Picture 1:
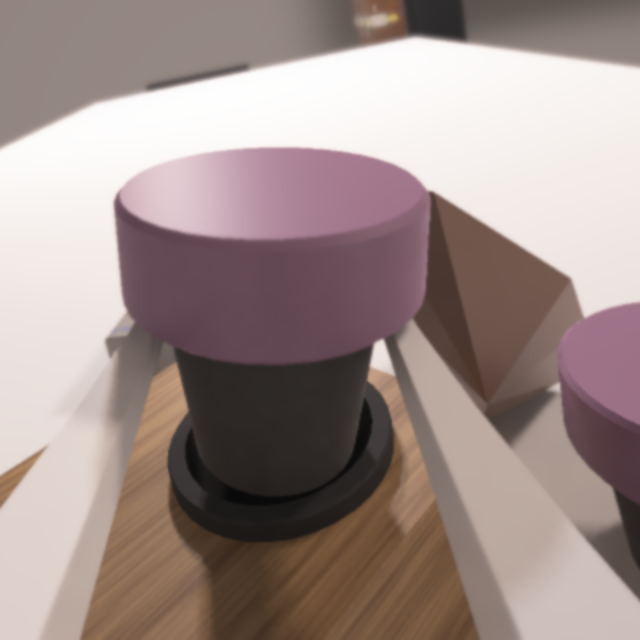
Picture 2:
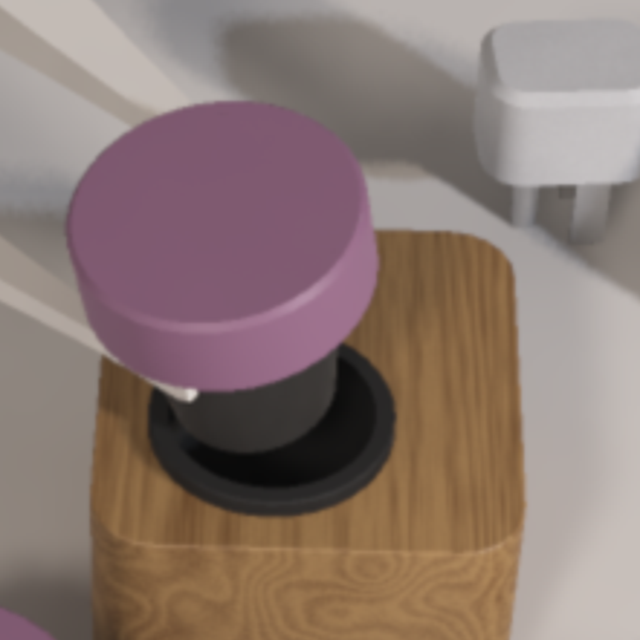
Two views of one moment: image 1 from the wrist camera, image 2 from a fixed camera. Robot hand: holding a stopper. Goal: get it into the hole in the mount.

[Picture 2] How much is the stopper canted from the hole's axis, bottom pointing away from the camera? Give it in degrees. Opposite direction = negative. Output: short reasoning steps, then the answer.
Bottom at (253, 385)
30 mm back along its center line: (227, 264)
If it were straight, that would be at (257, 246)
The difference has a component of 16.0 px towards the camera
At about 4.67 px/mm, that's 16.0 / 4.67 = 3.4 mm
Its top leans asin(3.4 / 30) = 7° that way, so its bottom points away from the camera
Answer: 7
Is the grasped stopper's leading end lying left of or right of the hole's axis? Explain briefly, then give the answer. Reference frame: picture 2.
Bottom at (253, 385), hole at (272, 410)
Gap along the axis ≈ 2.5 mm
Pushed straight in, it lands at (252, 396)
Its miss has a component of 20.1 px left
Scale that way ≈ 6.45 px/mm
Offset = 20.1 / 6.45 = 3.1 mm
Answer: left
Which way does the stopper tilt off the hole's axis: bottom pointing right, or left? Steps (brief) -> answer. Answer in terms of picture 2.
Bottom at (253, 385)
30 mm back along its center line: (227, 264)
If it were straight, that would be at (257, 246)
The difference has a component of 29.5 px left
At about 6.76 px/mm, that's 29.5 / 6.76 = 4.4 mm
Its top leans asin(4.4 / 30) = 8° that way, so its bottom points right
Answer: right
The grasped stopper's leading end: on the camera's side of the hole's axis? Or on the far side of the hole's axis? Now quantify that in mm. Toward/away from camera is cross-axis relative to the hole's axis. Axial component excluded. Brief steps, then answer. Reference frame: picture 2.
Picture 2: bottom at (253, 385), hole at (272, 410)
Picture 1: bottom at (274, 431), hole at (277, 427)
Let g be the gap along the axis, d the offset away from picture 2's camera, and s the offset to the right in picture 2
s ≈ -3.1 mm
In picture 2 it looks 3.8 mm out along the axis: 0.68 g + 0.73 d = 3.8
In picture 1 it looks -0.6 mm out along the axis: 0.79 g - 0.35 d + 0.5 s = -0.6
Solving: g = 2.5 mm, d = 2.9 mm
Answer: far side, 2.9 mm
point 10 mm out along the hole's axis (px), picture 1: (265, 376)
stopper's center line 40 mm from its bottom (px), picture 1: (270, 199)
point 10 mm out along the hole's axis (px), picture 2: (274, 366)
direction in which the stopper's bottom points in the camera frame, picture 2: [0.08, 0.63, 0.77]
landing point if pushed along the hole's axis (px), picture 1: (277, 444)
